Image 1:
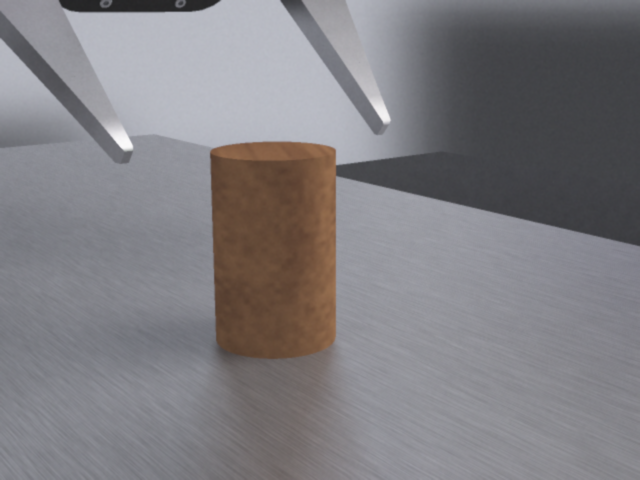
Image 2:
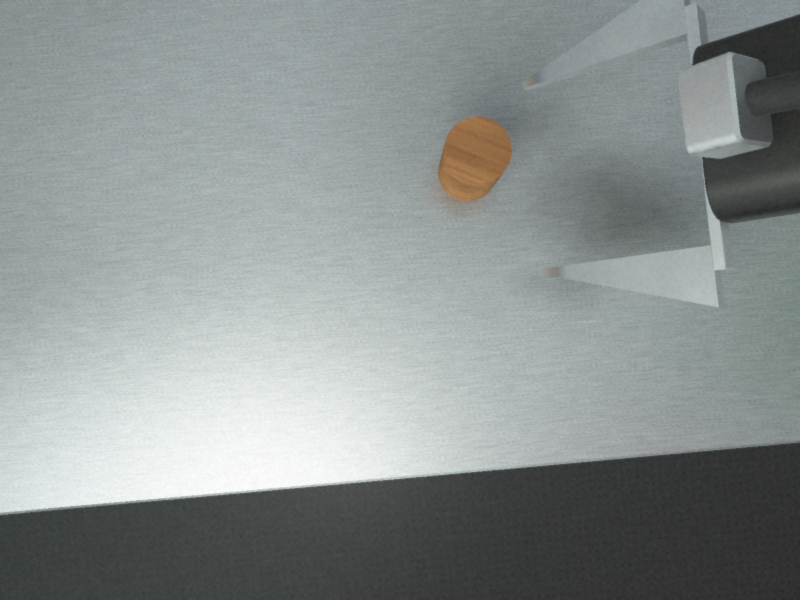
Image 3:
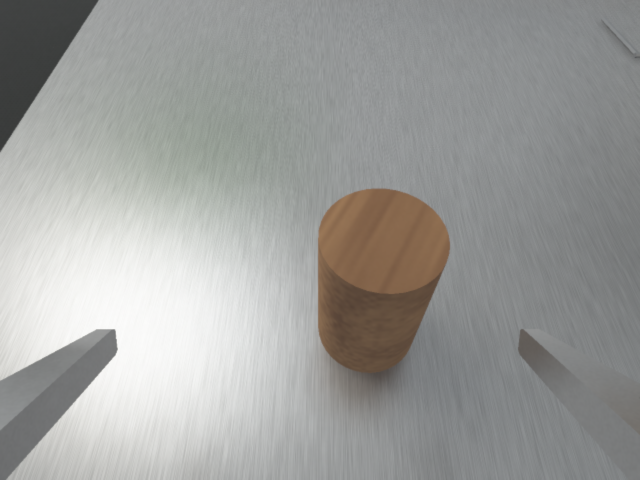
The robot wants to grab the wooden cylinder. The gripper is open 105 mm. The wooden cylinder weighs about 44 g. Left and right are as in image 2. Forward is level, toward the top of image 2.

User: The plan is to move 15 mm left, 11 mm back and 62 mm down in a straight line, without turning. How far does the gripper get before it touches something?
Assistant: About 60 mm
